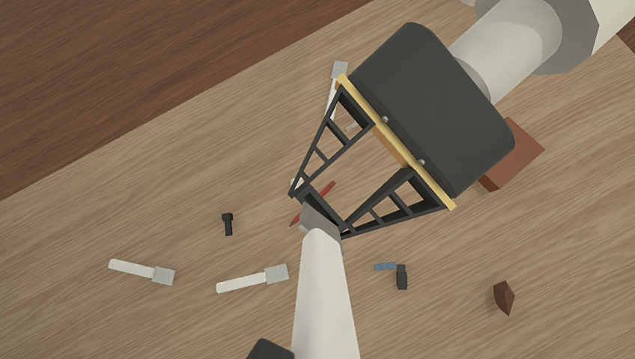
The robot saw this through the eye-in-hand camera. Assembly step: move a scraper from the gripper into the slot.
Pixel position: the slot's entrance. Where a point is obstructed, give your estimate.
[321, 211]
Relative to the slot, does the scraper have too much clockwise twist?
No.
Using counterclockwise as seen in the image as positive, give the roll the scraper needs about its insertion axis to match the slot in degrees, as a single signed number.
-9
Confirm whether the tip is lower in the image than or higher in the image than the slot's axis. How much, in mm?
0.6 mm lower
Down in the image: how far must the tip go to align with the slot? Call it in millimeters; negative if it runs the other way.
-0.6
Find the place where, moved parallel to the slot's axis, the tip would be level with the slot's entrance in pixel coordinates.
[318, 212]
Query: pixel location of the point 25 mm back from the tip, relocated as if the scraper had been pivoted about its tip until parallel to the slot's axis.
[325, 220]
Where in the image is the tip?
[320, 214]
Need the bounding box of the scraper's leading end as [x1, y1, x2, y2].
[303, 201, 337, 227]
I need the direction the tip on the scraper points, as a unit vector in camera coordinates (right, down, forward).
[0.00, -0.26, 0.97]
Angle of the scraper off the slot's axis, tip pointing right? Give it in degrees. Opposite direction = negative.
+5
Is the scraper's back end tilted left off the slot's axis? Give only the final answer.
yes
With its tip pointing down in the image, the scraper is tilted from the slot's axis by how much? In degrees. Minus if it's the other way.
-14
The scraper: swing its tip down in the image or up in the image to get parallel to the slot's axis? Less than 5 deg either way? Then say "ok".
down
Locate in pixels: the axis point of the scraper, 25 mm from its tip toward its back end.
[321, 231]
